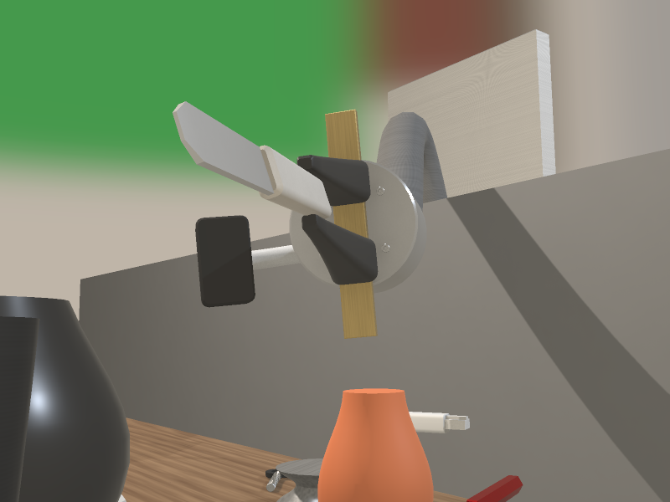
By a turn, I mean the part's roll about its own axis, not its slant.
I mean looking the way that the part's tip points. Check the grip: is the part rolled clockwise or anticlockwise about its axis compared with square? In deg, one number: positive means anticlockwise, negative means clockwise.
-13
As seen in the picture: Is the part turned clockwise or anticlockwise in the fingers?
anticlockwise
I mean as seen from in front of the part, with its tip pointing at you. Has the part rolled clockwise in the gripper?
no
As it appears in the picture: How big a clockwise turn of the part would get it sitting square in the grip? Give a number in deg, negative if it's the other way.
13
